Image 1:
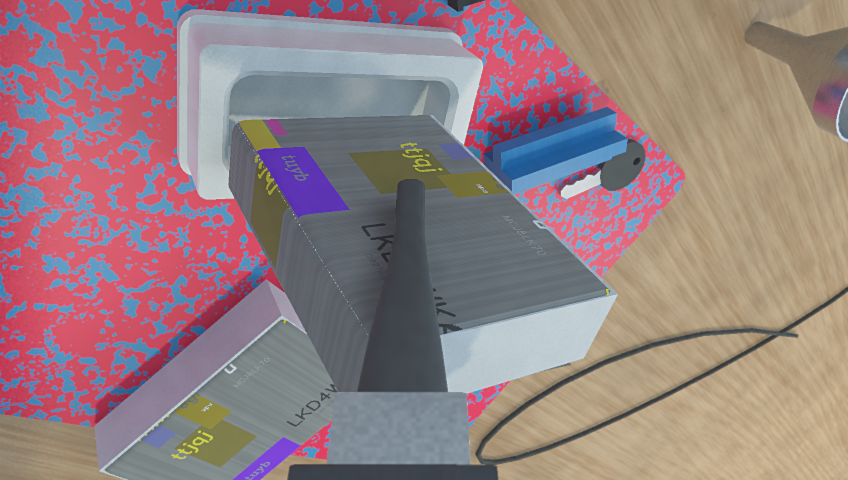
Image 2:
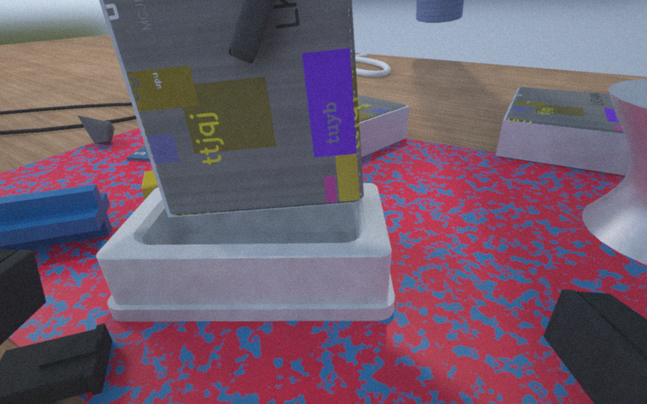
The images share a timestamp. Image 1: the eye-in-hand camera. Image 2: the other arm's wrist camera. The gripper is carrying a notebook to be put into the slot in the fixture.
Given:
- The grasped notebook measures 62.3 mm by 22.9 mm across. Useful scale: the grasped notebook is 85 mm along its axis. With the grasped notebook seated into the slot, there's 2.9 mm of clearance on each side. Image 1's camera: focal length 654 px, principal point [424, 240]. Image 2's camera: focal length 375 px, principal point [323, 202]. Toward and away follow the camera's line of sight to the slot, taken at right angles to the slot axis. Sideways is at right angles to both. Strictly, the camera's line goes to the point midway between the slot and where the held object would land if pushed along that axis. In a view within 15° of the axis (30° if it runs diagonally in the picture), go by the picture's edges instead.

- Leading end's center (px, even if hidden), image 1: [335, 150]
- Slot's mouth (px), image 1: [347, 127]
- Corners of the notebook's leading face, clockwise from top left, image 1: [233, 121], [431, 115], [416, 173], [227, 188]
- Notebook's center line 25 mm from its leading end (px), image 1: [372, 197]
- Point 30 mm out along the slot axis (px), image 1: [387, 176]
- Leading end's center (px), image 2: [269, 196]
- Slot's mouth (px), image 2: [254, 214]
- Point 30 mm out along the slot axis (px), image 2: [242, 126]
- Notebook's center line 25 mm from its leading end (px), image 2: [256, 122]
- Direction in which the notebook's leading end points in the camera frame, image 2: [0.10, 0.90, 0.43]
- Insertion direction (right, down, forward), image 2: [0.03, 0.87, 0.49]
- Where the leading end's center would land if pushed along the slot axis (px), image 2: [271, 206]
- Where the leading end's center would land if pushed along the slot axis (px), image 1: [330, 143]
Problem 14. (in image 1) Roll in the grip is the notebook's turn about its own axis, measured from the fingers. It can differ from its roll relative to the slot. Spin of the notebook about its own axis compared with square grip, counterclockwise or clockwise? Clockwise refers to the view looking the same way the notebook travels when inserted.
Clockwise
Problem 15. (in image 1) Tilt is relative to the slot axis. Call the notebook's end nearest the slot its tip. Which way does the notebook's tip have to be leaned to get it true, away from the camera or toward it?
Away
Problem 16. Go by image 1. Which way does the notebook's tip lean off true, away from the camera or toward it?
Toward
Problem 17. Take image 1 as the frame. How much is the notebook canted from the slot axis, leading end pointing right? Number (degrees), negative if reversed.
-1
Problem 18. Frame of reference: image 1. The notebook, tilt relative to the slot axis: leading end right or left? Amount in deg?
Left, 1°
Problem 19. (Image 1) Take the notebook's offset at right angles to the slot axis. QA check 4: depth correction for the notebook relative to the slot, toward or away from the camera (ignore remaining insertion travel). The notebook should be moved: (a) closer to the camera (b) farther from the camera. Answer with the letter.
a
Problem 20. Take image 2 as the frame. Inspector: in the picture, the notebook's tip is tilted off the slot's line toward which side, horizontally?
Right
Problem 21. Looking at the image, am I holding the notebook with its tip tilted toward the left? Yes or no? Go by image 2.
No
